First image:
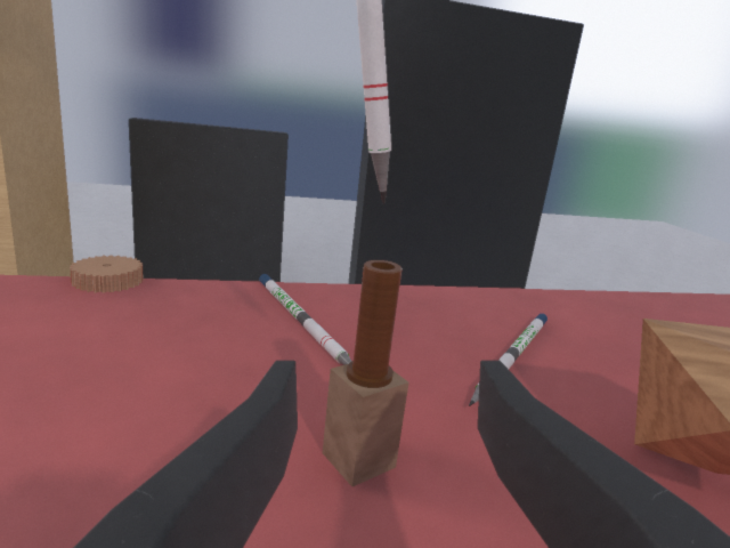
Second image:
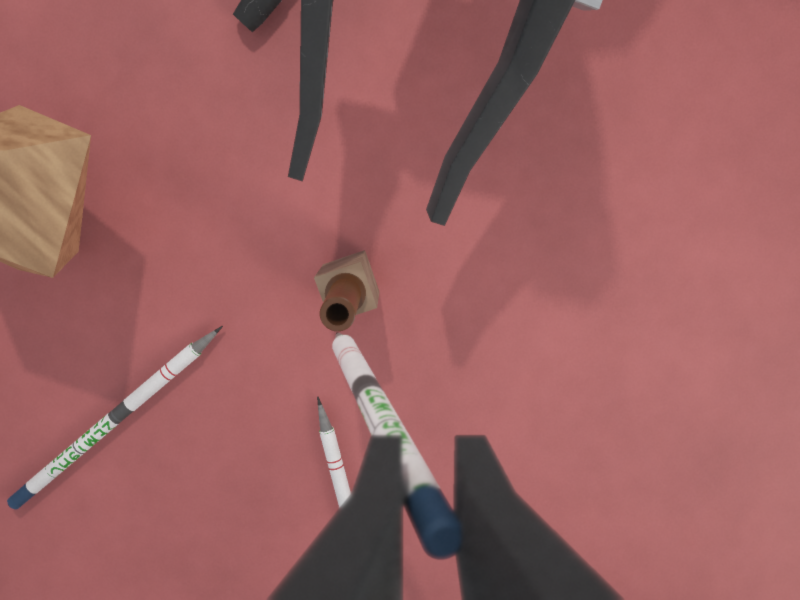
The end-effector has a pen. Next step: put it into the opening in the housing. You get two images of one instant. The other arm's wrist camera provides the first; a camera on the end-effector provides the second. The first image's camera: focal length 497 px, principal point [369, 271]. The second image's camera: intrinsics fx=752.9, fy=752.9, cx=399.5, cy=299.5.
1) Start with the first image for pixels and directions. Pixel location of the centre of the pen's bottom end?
[384, 203]

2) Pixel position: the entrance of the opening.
[383, 265]

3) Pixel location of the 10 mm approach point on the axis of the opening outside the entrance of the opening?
[386, 237]

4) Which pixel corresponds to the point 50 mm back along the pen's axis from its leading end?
[371, 36]

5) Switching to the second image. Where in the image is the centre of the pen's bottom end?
[337, 333]

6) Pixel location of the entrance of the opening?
[337, 314]

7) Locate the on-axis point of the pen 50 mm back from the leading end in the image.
[359, 375]

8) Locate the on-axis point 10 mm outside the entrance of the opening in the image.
[335, 320]

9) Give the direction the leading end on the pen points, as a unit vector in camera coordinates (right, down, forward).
[-0.20, -0.19, 0.96]

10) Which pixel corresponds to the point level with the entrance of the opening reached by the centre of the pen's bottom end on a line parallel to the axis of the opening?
[341, 319]

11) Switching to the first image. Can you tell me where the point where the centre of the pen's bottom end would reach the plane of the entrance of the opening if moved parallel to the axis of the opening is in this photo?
[376, 263]

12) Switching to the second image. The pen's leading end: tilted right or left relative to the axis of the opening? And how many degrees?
Left, 12°

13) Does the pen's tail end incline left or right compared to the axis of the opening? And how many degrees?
Right, 12°

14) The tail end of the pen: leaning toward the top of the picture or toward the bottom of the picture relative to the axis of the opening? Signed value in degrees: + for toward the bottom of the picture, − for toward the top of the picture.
0

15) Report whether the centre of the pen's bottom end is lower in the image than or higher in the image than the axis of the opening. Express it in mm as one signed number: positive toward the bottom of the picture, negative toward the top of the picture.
2

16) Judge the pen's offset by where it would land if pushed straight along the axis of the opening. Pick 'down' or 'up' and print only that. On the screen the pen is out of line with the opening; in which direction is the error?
down

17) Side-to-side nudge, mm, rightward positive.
-2 mm

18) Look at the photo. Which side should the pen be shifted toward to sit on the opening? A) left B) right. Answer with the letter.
A

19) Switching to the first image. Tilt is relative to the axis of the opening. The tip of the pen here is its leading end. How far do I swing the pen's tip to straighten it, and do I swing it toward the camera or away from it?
4°, toward the camera

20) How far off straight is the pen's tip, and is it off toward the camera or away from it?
4°, away from the camera
